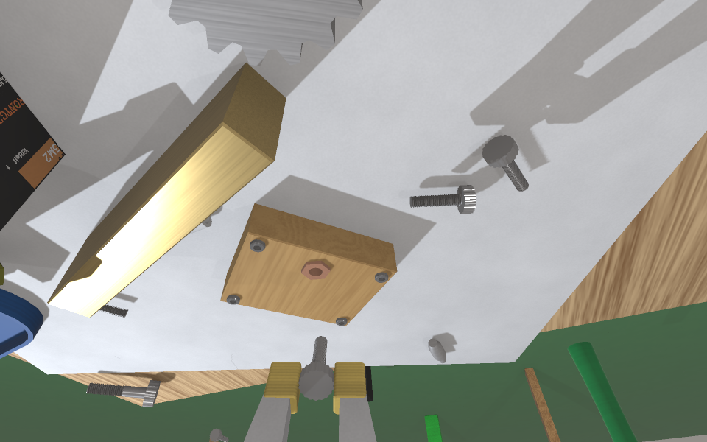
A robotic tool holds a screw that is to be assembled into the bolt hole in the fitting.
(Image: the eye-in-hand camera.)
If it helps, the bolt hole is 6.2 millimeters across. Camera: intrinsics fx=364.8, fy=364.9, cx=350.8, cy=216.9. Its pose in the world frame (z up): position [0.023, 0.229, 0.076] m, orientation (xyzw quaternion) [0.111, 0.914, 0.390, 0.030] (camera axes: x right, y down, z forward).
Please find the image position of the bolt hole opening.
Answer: (315, 272)
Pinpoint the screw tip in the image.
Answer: (321, 341)
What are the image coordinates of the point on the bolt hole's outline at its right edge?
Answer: (322, 272)
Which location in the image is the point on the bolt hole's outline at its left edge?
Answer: (308, 271)
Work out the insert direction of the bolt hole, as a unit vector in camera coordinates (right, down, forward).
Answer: [-0.03, -0.72, 0.69]
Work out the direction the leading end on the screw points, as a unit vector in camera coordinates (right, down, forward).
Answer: [-0.01, -0.26, 0.97]
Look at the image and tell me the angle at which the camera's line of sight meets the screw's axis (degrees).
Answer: 33.9 degrees
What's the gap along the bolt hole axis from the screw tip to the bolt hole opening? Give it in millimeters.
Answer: 30.5 mm
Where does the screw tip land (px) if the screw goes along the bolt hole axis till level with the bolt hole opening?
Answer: (322, 277)
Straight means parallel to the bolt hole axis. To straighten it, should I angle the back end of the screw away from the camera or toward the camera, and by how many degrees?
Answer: Away from the camera, 30.8 degrees
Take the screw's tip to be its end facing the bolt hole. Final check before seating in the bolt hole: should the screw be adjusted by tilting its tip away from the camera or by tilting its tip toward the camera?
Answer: It should be adjusted by tilting its tip 30.8° toward the camera.
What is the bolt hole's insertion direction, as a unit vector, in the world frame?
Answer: [0.00, 0.00, -1.00]
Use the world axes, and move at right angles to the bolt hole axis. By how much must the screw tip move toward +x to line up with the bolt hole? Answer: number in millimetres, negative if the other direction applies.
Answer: 1.8
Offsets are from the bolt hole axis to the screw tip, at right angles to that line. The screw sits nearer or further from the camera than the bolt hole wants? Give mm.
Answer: Further, 4.4 mm.
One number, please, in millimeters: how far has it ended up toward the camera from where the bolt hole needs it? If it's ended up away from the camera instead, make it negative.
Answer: -4.4 mm
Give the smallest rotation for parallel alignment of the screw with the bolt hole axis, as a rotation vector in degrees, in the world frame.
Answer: [-30, 6, 0]
